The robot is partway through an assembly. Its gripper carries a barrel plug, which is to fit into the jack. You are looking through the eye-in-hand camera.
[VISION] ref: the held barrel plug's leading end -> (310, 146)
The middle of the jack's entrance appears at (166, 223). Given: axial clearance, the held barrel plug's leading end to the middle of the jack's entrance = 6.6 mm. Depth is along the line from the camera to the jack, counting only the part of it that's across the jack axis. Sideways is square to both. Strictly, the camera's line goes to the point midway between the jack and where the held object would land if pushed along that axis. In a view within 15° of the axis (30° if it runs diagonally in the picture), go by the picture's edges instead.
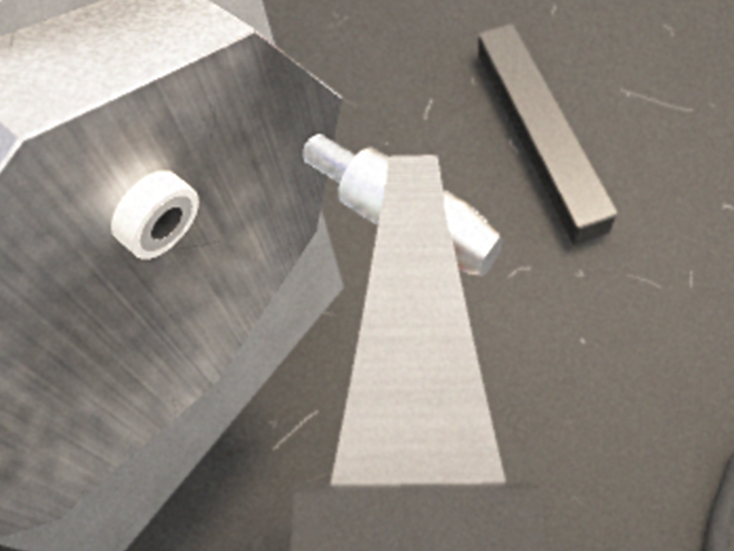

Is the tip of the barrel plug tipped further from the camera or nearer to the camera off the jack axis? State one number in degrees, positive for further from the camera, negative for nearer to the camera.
4

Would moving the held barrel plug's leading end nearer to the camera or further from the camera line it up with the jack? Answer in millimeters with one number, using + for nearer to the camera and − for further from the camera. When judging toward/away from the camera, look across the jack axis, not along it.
11.1

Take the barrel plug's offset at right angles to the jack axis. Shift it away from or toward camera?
Toward

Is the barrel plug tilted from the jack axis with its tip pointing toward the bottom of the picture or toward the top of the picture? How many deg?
2 deg down

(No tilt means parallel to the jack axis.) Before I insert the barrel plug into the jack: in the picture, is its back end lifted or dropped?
Lifted

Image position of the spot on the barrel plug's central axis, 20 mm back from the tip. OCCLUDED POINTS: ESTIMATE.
(400, 201)

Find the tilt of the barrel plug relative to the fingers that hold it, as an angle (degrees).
53

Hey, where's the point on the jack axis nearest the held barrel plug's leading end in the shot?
(195, 246)

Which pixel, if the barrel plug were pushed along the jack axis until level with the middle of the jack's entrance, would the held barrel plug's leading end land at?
(283, 127)

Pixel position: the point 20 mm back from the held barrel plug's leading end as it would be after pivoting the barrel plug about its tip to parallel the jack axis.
(399, 207)
